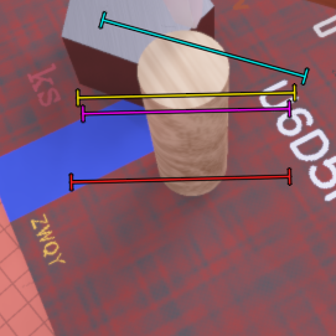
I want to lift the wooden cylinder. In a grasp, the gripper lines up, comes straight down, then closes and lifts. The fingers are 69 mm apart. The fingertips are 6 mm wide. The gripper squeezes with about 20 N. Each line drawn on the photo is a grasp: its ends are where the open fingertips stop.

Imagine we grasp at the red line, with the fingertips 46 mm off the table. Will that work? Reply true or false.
false
